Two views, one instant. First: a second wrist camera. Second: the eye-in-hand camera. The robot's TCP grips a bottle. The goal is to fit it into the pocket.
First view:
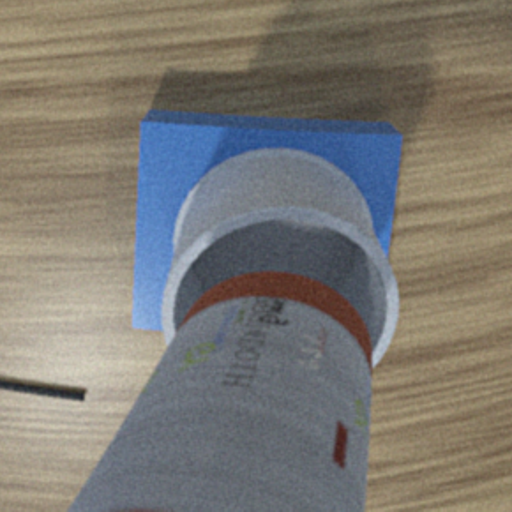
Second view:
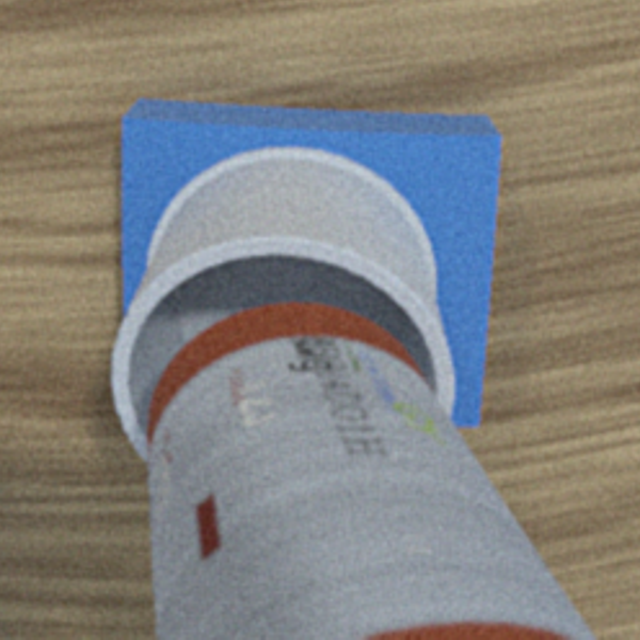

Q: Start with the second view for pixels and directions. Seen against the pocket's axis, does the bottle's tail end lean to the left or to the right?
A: right
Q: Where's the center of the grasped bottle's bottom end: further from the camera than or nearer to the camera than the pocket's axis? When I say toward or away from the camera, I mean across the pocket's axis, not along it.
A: nearer
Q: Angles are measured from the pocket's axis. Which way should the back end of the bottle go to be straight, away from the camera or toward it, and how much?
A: Away from the camera, 2 degrees.
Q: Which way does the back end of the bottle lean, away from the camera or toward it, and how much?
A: Toward the camera, 2 degrees.
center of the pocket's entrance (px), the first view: (280, 317)
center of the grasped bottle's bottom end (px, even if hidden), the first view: (274, 352)
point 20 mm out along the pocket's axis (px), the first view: (284, 356)
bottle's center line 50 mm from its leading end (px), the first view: (234, 486)
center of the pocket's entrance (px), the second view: (281, 393)
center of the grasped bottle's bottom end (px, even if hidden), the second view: (289, 422)
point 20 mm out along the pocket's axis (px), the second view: (277, 451)
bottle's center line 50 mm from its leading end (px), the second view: (348, 606)
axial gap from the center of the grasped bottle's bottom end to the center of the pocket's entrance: 14.4 mm
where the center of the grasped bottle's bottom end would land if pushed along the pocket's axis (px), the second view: (291, 383)
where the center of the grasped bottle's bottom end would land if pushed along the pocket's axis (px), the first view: (273, 324)
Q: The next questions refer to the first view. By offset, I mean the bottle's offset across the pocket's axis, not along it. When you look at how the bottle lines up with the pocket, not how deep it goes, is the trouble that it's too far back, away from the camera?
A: Yes
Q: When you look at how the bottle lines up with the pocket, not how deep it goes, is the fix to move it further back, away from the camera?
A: No
